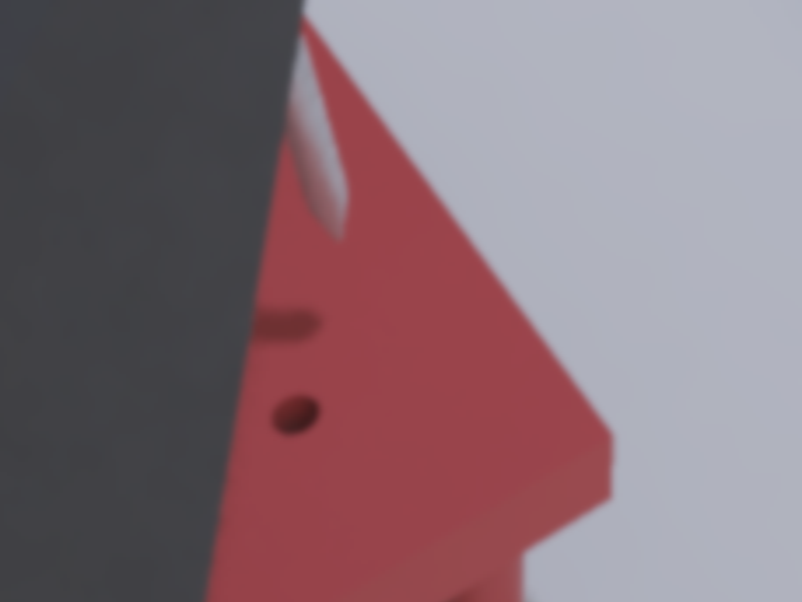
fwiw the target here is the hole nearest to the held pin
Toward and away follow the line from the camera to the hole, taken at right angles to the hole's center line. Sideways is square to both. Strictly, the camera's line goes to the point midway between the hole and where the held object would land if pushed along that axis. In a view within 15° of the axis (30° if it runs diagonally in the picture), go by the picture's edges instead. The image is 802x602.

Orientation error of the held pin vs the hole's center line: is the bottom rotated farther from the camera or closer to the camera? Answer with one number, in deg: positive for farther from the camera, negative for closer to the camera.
-5
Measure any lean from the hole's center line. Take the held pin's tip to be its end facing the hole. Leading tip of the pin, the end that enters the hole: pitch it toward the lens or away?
Away
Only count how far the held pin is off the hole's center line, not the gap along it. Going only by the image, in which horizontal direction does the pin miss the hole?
Rightward
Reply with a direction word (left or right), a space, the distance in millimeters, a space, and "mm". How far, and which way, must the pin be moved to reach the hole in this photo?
left 3 mm
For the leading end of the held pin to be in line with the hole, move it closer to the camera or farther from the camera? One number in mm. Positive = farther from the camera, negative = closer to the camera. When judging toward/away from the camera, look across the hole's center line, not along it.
-6
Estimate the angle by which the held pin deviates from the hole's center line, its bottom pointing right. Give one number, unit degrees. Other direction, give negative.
10
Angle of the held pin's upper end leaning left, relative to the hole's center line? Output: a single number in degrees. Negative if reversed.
10
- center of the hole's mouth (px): (295, 414)
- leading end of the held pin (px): (338, 240)
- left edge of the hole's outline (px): (270, 419)
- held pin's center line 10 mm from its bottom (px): (302, 116)
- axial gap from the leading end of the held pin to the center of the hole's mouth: 7 mm
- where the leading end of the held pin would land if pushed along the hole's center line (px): (341, 318)
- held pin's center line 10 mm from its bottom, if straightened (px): (334, 121)
